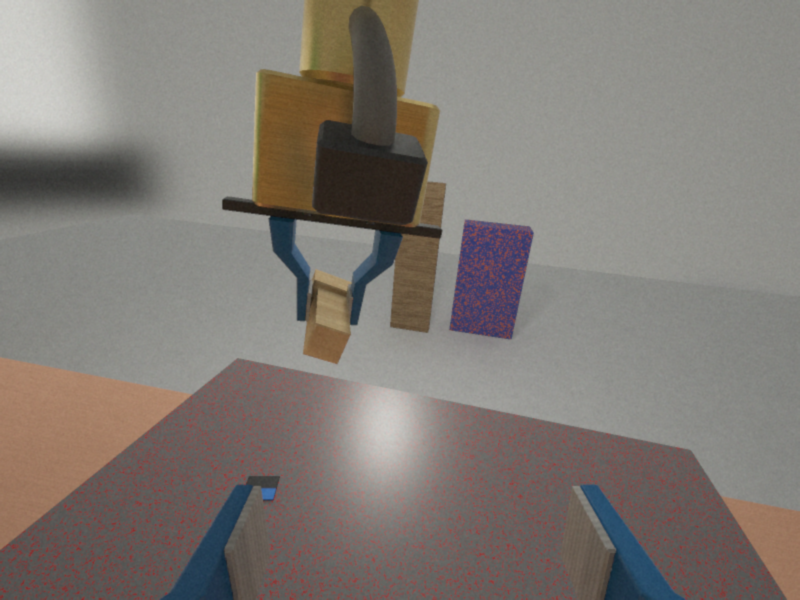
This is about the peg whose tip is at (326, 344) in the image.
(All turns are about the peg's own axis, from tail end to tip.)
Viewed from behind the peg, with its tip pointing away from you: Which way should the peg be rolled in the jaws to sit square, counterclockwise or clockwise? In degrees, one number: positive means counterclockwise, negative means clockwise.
-15
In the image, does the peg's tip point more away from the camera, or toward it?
Toward
